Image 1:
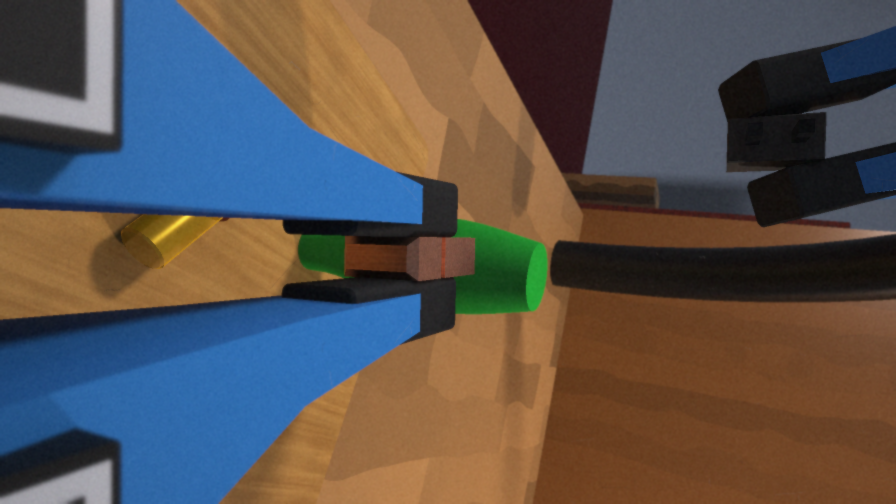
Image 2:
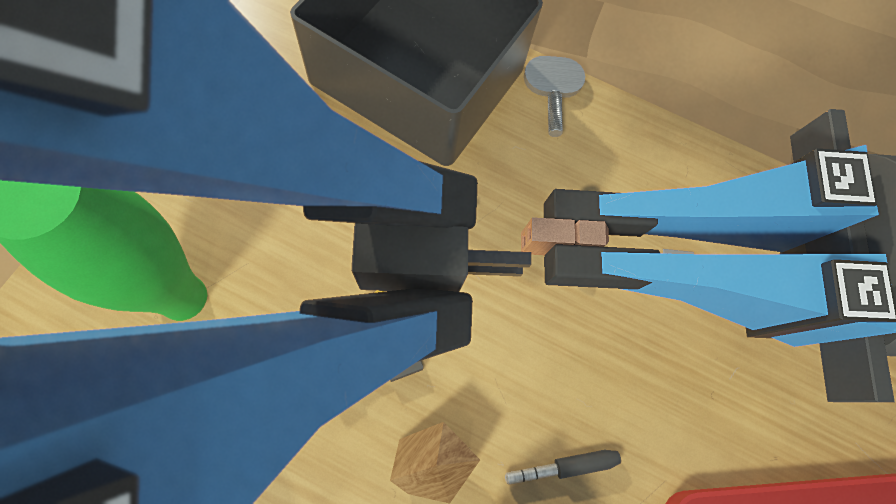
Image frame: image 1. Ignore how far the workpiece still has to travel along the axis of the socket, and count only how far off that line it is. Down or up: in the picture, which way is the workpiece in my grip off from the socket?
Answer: up
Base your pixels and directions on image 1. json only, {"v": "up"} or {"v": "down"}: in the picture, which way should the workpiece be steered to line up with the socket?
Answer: {"v": "down"}
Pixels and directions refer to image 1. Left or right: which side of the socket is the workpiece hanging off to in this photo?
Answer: right
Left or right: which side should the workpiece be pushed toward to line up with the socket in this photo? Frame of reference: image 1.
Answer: left
